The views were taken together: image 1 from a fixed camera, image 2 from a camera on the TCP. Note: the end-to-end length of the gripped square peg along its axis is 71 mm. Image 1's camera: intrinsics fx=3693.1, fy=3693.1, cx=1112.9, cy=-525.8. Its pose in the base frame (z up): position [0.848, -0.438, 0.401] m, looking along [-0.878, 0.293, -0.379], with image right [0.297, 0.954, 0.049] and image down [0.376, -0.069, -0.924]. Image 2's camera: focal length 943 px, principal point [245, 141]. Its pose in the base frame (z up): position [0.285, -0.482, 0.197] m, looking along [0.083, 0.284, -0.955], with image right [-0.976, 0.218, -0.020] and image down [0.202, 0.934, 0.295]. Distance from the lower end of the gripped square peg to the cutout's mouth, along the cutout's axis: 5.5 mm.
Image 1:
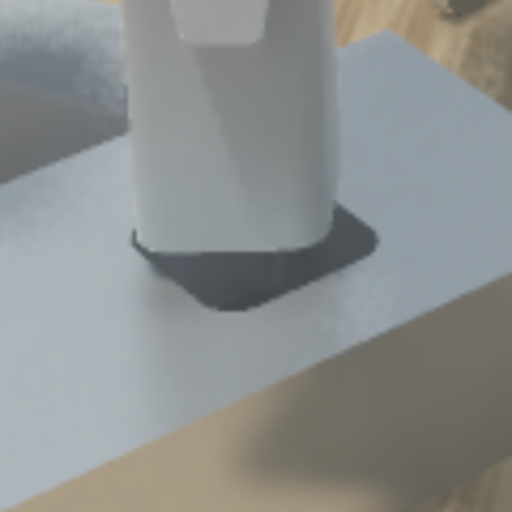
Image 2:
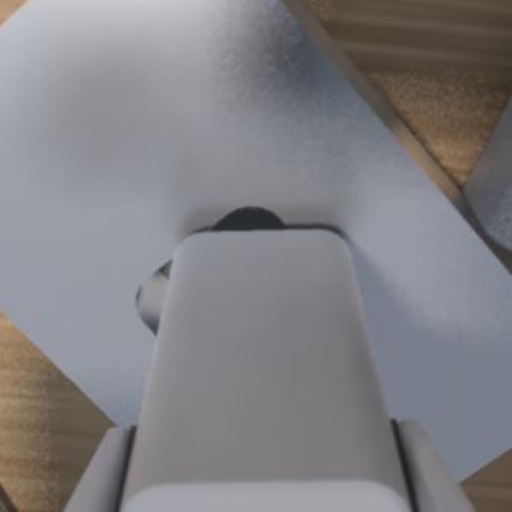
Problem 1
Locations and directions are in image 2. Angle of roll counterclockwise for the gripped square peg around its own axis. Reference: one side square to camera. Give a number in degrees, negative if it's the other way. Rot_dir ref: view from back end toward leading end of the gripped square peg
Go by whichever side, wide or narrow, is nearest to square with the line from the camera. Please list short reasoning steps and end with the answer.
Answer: Across its leading end, its midline runs from [180, 312] to [347, 308]
Square to the camera, that would run from [180, 311] to [347, 309]
So it's rolled about 1° counterclockwise
So: 1

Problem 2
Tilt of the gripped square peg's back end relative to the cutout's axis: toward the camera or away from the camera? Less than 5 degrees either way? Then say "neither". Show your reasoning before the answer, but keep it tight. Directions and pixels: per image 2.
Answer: Leading end at [263, 310]
50 mm back along its center line: [265, 486]
If it were straight, that would be at [263, 488]
The difference has a component of 2.1 px toward the camera
At about 6.48 px/mm, that's 2.1 / 6.48 = 0.3 mm
Its back end leans asin(0.3 / 50) = 0° that way
So: neither

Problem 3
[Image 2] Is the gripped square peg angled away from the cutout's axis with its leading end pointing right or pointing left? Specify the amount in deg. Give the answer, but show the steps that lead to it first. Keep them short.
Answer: Leading end at [263, 310]
50 mm back along its center line: [265, 486]
If it were straight, that would be at [263, 488]
The difference has a component of 2.6 px right
At about 7.65 px/mm, that's 2.6 / 7.65 = 0.3 mm
Its back end leans asin(0.3 / 50) = 0° that way
So: 0 degrees

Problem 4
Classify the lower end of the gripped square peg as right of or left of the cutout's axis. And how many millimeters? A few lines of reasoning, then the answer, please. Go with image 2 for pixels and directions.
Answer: Leading end at [263, 310], cutout at [245, 309]
Gap along the axis ≈ 5.5 mm
Pushed straight in, it lands at [263, 296]
Its miss has a component of 17.5 px right
Scale that way ≈ 5.34 px/mm
Offset = 17.5 / 5.34 = 3.3 mm
So: right, 3.3 mm

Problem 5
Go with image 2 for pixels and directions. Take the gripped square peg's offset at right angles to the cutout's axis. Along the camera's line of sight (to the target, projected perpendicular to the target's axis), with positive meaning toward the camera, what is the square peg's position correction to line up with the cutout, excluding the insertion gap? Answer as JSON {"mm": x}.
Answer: {"mm": -2.7}

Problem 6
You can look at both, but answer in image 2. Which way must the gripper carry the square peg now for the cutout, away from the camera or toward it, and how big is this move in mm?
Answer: Away from the camera, 2.7 mm.
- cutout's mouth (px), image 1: [254, 239]
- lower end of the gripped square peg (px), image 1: [240, 201]
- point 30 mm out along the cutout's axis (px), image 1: [247, 86]
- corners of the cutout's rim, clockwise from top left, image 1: [114, 234], [283, 162], [395, 245], [224, 322]
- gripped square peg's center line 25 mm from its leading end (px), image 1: [233, 73]
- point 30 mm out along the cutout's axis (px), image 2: [242, 397]
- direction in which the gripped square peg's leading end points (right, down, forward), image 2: [0.01, -0.29, 0.96]
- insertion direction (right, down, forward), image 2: [0.02, -0.30, 0.96]
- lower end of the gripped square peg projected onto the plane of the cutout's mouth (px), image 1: [241, 228]
